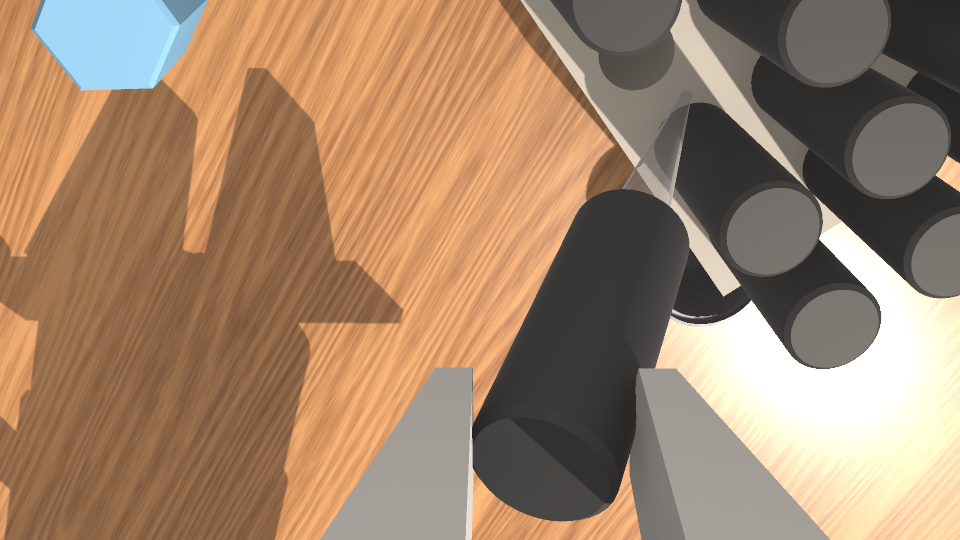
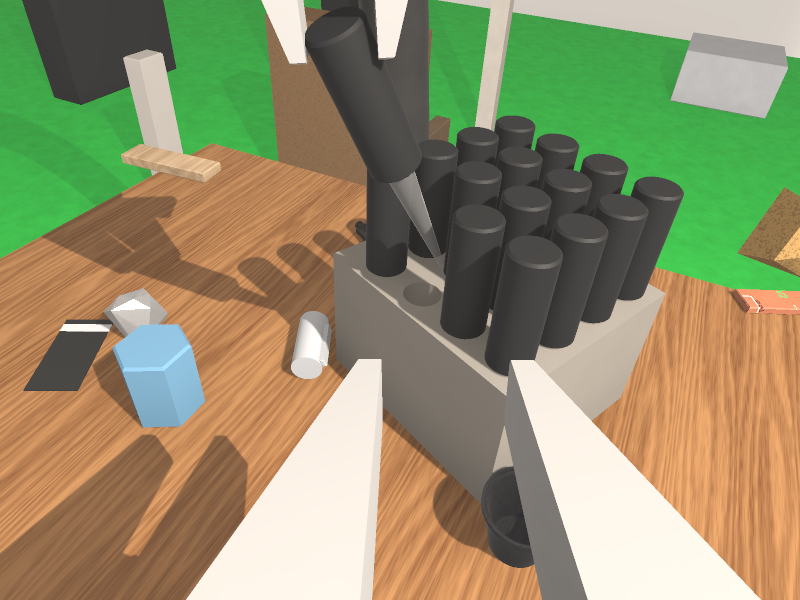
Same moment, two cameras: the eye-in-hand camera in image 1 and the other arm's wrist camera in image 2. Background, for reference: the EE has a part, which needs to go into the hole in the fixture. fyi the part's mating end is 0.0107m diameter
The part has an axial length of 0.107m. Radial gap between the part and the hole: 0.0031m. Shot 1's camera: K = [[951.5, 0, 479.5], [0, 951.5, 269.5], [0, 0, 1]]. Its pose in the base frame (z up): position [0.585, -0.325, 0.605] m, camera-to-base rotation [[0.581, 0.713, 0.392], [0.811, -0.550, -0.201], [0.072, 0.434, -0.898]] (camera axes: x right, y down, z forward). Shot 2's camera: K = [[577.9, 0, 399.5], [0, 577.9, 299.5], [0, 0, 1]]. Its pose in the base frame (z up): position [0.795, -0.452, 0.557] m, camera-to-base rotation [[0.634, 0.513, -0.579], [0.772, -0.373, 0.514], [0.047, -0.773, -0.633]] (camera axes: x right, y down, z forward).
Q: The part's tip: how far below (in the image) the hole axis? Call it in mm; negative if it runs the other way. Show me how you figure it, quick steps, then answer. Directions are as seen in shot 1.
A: Tip at x=686, y=95, hole at x=636, y=52
Gap along the axis ≈ 18.6 mm
Pushed straight in, it lands at x=664, y=72
Its miss has a component of 20.6 px toward the bottom of the picture
Scale that way ≈ 4.53 px/mm
Offset = 20.6 / 4.53 = 4.5 mm
Answer: +4.5

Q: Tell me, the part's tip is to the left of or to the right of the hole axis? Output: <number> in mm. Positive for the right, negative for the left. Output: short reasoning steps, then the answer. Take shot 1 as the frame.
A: Tip at x=686, y=95, hole at x=636, y=52
Gap along the axis ≈ 18.6 mm
Pushed straight in, it lands at x=664, y=72
Its miss has a component of 29.0 px to the right
Scale that way ≈ 4.47 px/mm
Offset = 29.0 / 4.47 = 6.5 mm
Answer: +6.5

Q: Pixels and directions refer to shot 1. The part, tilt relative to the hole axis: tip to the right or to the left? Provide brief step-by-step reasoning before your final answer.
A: Tip at x=686, y=95
50 mm back along its center line: x=636, y=222
If it were straight, that would be at x=771, y=180
The difference has a component of 120.9 px to the left
At about 6.12 px/mm, that's 120.9 / 6.12 = 19.8 mm
Its back end leans asin(19.8 / 50) = 23° that way, so its tip points to the right
Answer: right

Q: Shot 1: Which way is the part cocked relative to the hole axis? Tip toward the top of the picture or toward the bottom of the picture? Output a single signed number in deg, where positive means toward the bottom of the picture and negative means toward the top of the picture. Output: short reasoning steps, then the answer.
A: Tip at x=686, y=95
50 mm back along its center line: x=636, y=222
If it were straight, that would be at x=771, y=180
The difference has a component of 50.1 px toward the bottom of the picture
At about 5.83 px/mm, that's 50.1 / 5.83 = 8.6 mm
Its back end leans asin(8.6 / 50) = 10° that way, so its tip points toward the top of the picture
Answer: -10
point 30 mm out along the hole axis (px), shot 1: x=671, y=88
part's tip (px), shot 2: x=442, y=265
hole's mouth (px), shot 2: x=422, y=293
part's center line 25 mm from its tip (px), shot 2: x=423, y=224
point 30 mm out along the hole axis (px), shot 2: x=427, y=236
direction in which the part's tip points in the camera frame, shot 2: [0.34, 0.59, 0.73]
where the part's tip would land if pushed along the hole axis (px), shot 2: x=438, y=300
